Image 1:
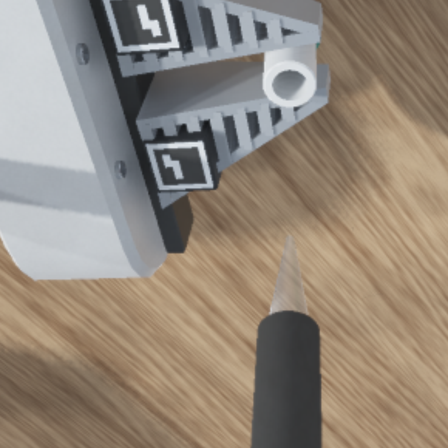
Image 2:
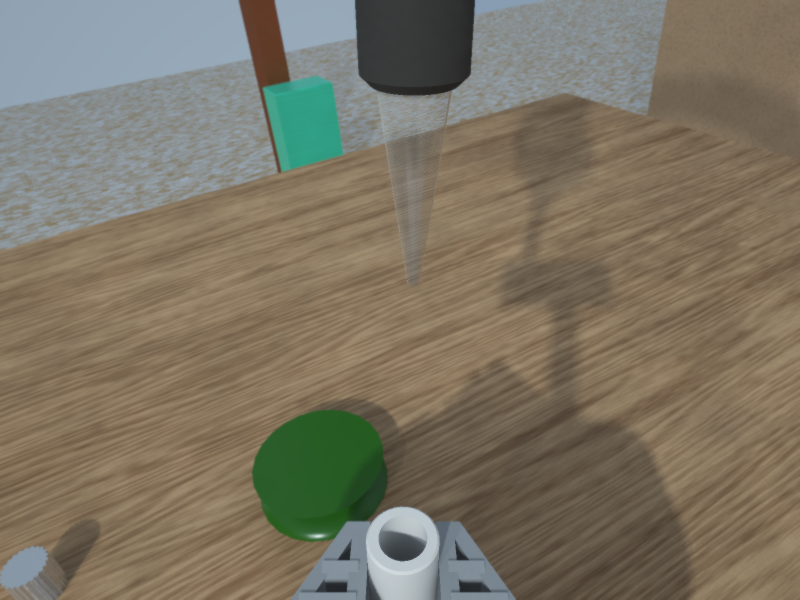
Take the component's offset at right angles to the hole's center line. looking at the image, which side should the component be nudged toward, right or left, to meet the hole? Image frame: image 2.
left
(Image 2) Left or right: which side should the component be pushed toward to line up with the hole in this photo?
left
